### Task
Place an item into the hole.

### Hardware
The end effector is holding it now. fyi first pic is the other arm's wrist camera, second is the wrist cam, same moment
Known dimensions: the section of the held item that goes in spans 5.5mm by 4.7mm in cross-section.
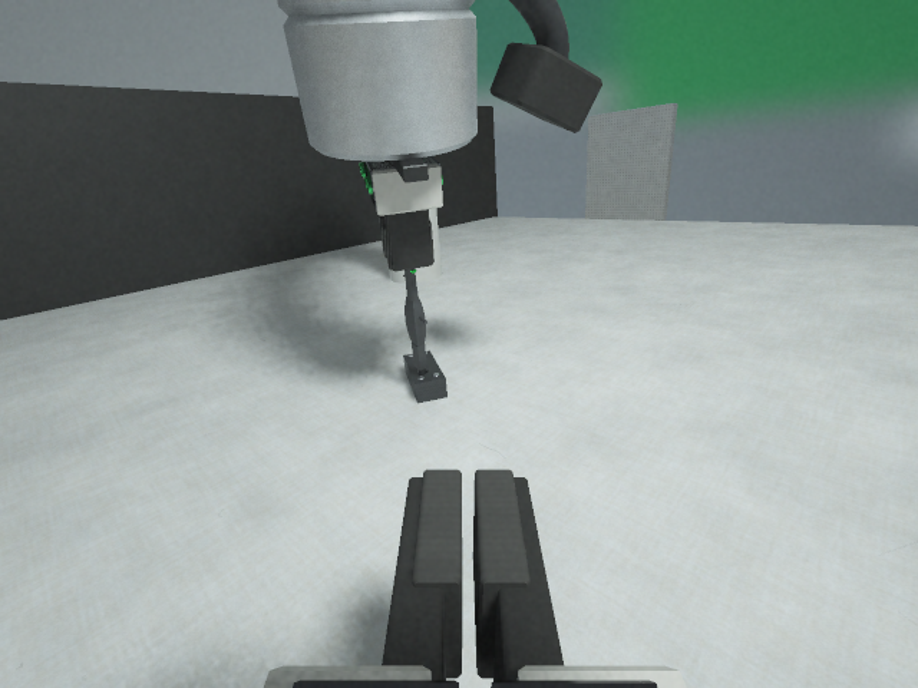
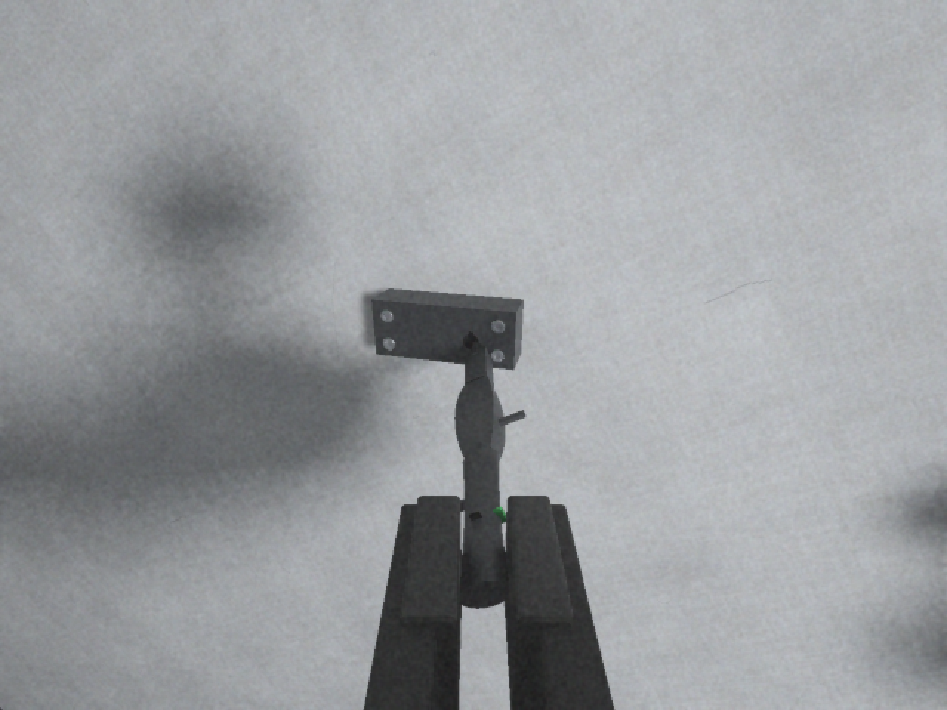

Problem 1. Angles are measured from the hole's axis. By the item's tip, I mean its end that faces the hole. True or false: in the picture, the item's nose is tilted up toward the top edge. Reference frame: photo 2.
True
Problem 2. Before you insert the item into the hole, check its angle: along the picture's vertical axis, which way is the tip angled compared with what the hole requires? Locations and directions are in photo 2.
Up
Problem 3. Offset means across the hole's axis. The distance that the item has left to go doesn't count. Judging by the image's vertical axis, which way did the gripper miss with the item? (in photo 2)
Down
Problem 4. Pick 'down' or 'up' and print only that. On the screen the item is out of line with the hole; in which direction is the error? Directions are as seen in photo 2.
down
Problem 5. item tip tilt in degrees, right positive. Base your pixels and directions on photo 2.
-15
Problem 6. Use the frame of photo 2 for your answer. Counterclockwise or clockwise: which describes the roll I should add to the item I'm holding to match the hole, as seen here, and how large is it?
Clockwise, 24°.
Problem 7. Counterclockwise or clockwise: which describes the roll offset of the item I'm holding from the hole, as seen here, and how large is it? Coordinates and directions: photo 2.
Counterclockwise, 24°.
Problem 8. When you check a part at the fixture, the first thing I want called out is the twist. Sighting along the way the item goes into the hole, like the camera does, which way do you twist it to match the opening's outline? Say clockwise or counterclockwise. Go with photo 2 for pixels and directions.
clockwise
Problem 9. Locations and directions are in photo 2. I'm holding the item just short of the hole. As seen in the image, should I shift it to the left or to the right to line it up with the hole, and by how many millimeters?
To the left, 2.8 mm
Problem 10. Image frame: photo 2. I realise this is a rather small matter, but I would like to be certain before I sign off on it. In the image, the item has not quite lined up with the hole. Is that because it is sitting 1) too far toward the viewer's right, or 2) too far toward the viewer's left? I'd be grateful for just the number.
1
